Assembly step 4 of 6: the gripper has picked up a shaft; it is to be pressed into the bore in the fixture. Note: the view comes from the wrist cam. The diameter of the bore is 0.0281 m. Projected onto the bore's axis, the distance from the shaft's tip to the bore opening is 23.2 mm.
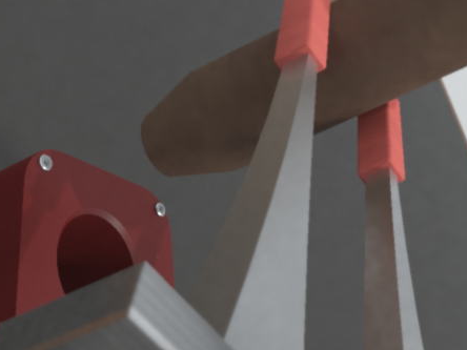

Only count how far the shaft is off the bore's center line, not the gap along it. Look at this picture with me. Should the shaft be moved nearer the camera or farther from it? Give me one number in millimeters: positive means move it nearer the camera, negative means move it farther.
+9.0 mm
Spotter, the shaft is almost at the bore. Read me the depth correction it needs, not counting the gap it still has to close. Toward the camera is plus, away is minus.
+9.0 mm
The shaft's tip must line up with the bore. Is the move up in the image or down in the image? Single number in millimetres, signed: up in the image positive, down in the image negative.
-21.7
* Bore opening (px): [101, 266]
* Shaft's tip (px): [163, 144]
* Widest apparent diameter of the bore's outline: 115 px
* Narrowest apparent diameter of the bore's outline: 75 px
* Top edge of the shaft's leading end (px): [150, 113]
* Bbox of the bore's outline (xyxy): [60, 212, 138, 325]
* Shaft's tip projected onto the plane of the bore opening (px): [92, 177]
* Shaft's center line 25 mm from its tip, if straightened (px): [243, 106]
